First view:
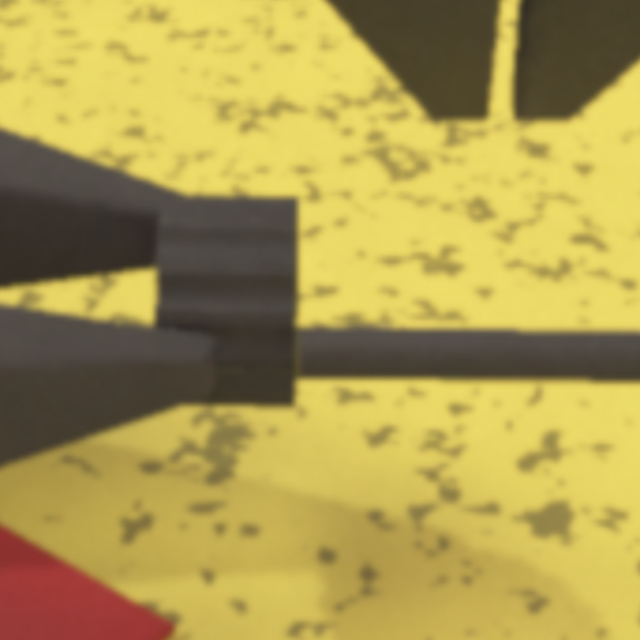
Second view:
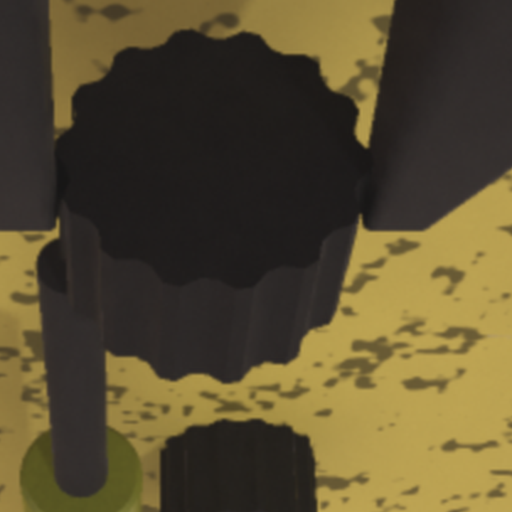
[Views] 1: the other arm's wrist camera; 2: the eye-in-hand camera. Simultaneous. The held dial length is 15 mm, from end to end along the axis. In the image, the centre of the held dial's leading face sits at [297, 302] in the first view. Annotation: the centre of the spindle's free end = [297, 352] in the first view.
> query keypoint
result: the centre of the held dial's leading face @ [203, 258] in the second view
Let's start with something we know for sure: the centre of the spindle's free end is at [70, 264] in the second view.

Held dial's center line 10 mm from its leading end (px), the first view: [208, 300]
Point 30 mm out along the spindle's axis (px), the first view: [9, 348]
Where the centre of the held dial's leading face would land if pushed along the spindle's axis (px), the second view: [203, 259]
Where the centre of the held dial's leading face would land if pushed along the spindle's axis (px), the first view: [299, 302]
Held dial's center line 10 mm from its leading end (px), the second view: [210, 189]

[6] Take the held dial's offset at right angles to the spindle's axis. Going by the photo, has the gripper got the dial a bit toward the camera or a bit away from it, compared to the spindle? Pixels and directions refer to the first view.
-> A bit away from the camera, 9.6 mm.

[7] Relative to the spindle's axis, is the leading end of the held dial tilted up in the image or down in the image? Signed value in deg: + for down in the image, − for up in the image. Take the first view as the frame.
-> 0
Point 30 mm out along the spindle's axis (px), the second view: [58, 24]

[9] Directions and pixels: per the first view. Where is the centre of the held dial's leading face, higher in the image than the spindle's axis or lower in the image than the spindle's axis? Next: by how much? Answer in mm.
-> Higher, 5.4 mm

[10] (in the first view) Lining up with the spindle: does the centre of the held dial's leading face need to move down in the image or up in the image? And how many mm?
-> Down, 5.4 mm
